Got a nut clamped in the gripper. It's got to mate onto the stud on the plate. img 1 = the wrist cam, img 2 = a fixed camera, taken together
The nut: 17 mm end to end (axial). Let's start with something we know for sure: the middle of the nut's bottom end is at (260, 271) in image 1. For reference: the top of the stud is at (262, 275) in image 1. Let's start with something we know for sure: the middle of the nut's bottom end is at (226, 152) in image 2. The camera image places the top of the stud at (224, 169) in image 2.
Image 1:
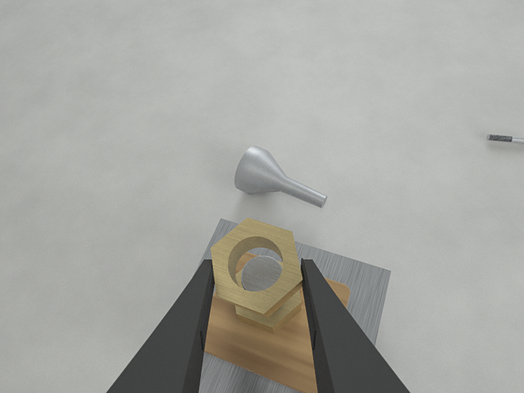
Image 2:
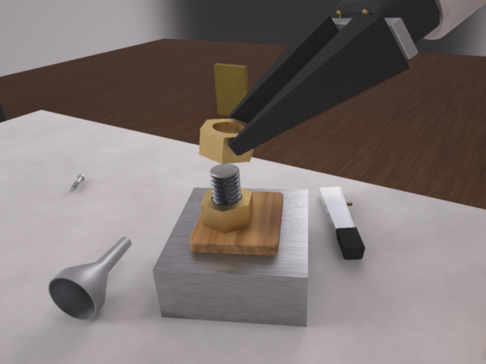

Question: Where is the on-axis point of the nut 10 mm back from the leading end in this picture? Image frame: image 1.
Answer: (257, 266)

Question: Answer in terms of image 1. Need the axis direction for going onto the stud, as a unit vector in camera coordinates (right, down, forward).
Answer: [0.09, 0.51, 0.85]

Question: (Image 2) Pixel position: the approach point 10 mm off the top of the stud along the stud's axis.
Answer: (223, 155)

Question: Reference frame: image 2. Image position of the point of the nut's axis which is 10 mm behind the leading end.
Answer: (228, 138)

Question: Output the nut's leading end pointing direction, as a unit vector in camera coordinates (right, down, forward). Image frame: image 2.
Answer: [-0.09, 0.89, 0.45]

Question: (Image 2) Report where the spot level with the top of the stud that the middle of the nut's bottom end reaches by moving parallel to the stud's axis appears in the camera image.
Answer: (228, 169)

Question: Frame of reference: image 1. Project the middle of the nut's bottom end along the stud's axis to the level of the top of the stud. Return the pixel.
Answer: (262, 280)

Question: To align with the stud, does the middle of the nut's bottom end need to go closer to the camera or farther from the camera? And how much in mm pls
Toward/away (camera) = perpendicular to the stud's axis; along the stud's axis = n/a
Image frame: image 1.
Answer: 2 mm farther

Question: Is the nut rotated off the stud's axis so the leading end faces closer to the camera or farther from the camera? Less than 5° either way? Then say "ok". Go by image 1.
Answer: farther

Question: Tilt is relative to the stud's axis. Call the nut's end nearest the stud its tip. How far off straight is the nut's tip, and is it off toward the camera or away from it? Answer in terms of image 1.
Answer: 8.0°, away from the camera
